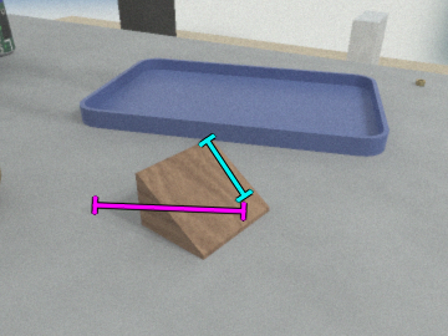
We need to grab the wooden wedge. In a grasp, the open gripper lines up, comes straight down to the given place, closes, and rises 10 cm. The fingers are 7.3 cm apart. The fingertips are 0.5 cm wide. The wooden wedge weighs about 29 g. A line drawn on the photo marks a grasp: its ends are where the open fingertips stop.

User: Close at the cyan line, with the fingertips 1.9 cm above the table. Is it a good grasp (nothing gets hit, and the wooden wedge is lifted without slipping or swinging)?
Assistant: No
